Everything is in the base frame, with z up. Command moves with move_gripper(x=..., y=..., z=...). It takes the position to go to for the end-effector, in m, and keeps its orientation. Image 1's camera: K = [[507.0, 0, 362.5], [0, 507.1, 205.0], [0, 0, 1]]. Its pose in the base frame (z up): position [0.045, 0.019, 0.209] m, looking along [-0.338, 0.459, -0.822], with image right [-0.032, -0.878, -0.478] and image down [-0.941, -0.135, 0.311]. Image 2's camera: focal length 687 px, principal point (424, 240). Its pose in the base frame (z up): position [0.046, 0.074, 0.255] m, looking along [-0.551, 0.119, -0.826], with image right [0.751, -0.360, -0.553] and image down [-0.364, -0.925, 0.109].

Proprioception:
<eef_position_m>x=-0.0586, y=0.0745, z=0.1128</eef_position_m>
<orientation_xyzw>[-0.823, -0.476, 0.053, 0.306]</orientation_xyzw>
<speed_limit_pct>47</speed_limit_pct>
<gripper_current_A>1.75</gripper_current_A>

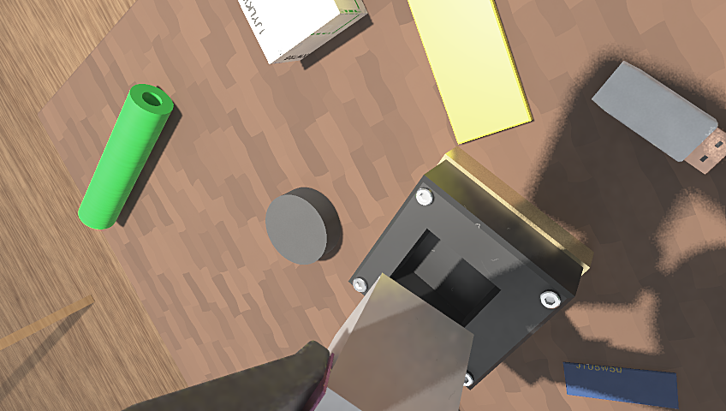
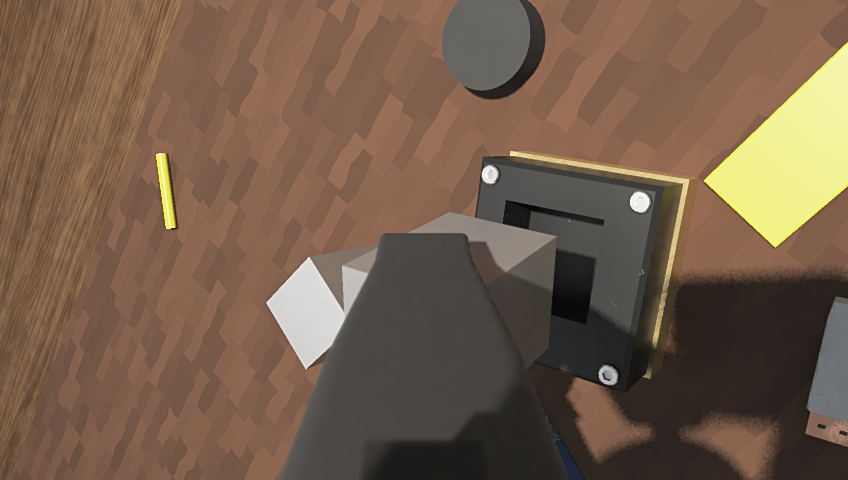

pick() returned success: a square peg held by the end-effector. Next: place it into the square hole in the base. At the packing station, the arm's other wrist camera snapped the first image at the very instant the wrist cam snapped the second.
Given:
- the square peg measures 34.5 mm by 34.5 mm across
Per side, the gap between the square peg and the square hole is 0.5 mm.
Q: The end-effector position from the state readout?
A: x=-0.0586, y=0.0745, z=0.1128
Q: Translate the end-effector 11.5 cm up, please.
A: move_gripper(x=-0.0586, y=0.0745, z=0.2278)
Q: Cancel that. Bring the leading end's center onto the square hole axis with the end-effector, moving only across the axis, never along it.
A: move_gripper(x=-0.0599, y=0.0754, z=0.1128)
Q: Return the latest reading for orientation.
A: [-0.823, -0.476, 0.053, 0.306]
